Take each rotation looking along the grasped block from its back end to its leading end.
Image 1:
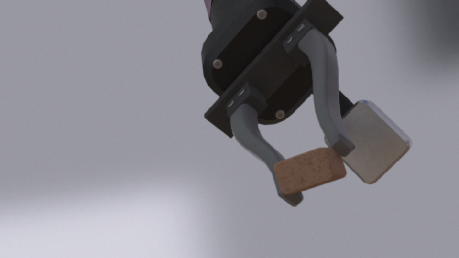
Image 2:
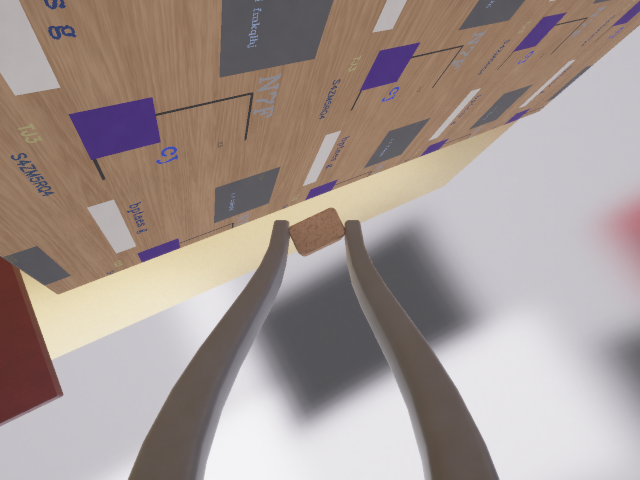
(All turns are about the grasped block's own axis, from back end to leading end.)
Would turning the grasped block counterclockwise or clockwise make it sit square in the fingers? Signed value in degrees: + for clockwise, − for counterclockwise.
25
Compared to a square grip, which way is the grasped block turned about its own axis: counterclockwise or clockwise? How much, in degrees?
25° counterclockwise
